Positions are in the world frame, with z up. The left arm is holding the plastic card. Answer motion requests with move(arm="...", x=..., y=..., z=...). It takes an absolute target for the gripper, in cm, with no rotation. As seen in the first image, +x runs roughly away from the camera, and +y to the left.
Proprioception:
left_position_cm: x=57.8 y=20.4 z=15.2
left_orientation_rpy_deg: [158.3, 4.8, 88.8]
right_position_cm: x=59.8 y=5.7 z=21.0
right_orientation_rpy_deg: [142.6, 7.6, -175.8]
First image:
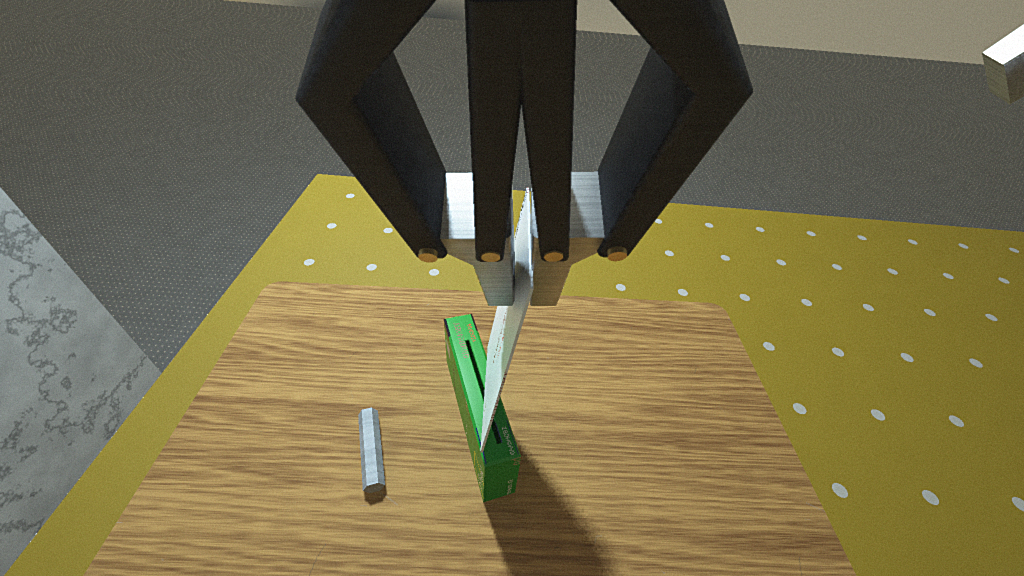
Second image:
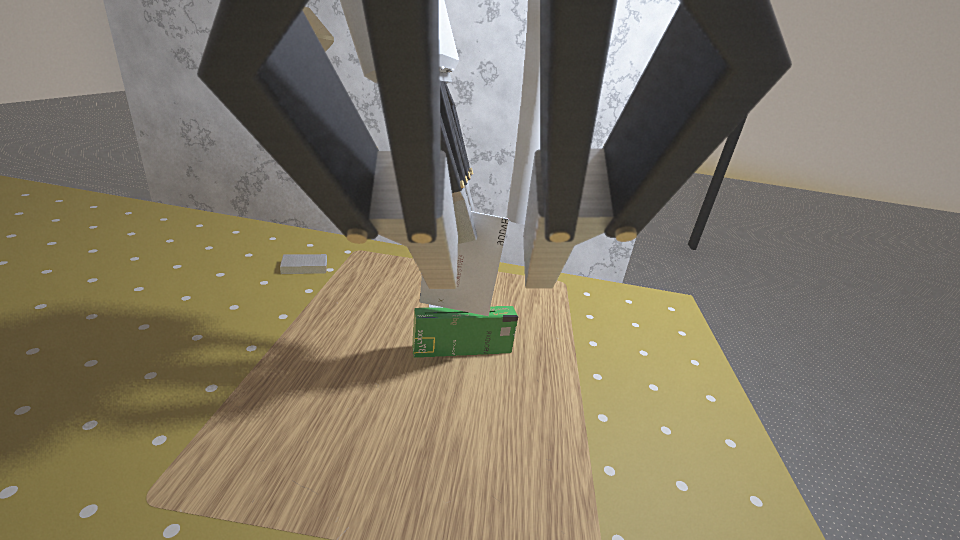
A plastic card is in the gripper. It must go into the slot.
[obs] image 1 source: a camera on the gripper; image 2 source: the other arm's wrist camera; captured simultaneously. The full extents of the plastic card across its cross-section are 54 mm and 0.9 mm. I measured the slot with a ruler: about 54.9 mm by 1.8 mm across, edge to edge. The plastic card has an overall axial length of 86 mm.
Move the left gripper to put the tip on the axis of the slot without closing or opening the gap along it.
move(arm="left", x=58.3, y=20.6, z=15.2)
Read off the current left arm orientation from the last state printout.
[158.3, 4.8, 88.8]
